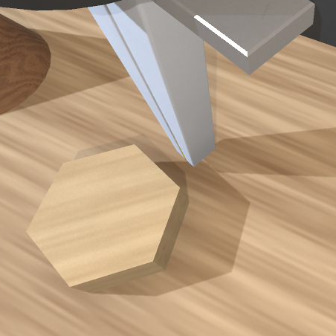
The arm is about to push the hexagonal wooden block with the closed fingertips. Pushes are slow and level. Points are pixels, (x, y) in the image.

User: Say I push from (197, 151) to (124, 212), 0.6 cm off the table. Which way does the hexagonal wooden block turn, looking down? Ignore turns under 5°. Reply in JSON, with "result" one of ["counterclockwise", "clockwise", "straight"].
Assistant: {"result": "straight"}
